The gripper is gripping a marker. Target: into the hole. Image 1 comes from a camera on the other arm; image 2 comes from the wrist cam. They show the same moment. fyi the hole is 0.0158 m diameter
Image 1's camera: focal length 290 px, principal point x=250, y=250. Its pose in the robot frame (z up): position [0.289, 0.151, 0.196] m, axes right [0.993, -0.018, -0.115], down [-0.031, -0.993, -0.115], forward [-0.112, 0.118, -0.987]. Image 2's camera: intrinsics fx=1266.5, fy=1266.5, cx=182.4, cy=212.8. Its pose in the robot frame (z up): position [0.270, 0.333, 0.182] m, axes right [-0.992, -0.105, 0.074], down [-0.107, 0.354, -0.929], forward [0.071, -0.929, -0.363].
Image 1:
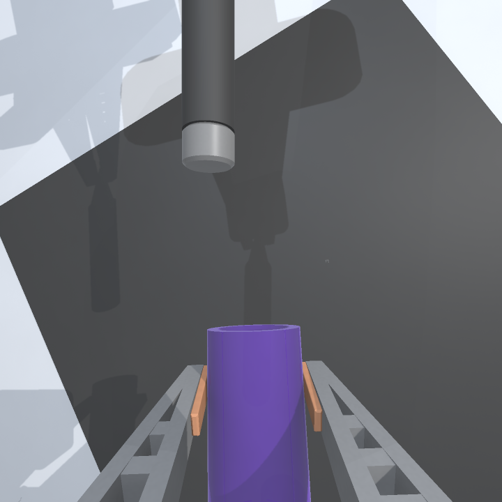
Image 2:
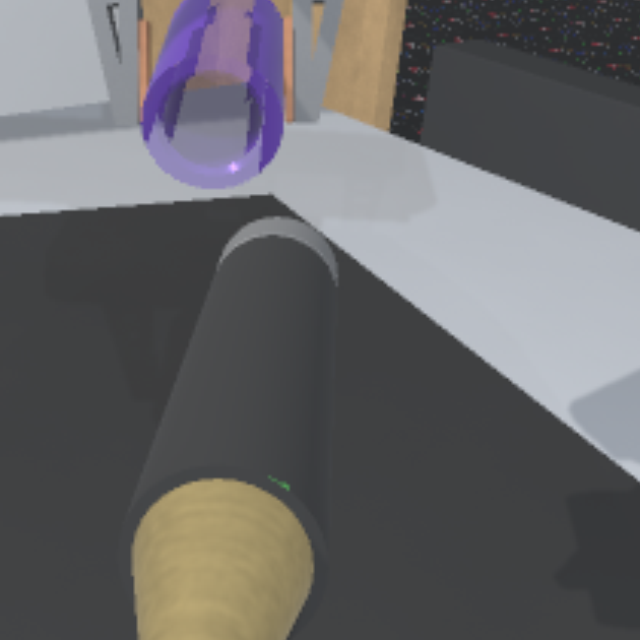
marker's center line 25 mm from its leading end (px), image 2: x=265, y=336
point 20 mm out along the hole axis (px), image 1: x=250, y=248
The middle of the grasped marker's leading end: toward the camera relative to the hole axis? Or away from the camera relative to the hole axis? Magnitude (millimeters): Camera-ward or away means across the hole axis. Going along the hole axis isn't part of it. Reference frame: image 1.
4.1 mm away
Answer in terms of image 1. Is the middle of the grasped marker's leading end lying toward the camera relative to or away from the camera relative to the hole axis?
away
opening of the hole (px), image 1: x=253, y=327
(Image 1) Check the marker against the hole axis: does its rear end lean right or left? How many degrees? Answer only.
1° right
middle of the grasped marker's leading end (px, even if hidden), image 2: x=278, y=272
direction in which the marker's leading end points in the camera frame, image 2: [0.13, -0.23, 0.96]
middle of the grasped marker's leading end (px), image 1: x=208, y=166
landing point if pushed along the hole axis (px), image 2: x=283, y=142
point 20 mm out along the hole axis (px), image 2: x=202, y=172
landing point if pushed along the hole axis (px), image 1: x=209, y=328
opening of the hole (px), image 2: x=211, y=123
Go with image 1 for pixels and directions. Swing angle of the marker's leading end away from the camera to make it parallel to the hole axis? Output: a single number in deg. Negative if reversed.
-11
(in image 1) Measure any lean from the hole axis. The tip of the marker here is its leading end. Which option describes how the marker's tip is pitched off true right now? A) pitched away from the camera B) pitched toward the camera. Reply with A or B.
A
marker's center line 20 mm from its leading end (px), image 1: x=208, y=96
